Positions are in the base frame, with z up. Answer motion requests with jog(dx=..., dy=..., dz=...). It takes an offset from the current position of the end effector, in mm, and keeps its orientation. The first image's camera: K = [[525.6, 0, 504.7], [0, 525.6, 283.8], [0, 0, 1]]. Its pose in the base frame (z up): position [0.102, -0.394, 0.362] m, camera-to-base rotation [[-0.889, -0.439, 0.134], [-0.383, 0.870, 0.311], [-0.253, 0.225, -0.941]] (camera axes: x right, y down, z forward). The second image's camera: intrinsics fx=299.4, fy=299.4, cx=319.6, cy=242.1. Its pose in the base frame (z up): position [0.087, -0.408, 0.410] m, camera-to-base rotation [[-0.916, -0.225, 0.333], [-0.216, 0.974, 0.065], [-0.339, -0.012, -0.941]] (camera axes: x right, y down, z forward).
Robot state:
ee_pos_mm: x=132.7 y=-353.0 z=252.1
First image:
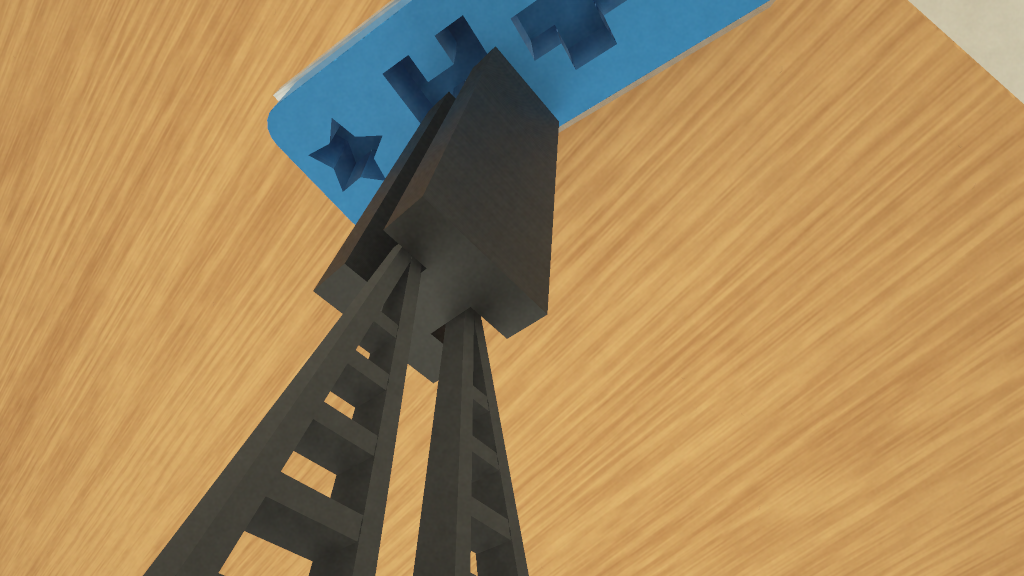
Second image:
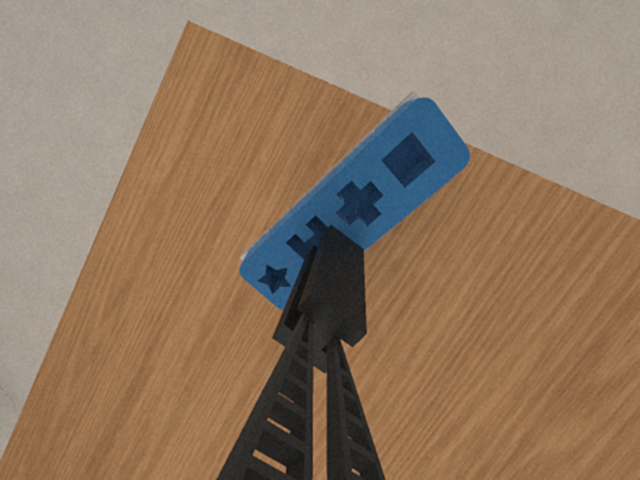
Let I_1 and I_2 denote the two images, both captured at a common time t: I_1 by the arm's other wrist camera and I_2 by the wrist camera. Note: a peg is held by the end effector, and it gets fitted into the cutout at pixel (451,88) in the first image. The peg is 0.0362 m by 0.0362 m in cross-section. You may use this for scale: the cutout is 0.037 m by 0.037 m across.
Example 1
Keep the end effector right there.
jog(dx=0.0, dy=0.0, dz=0.0)
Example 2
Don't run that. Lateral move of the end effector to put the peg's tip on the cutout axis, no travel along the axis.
jog(dx=16.5, dy=-2.2, dz=8.2)
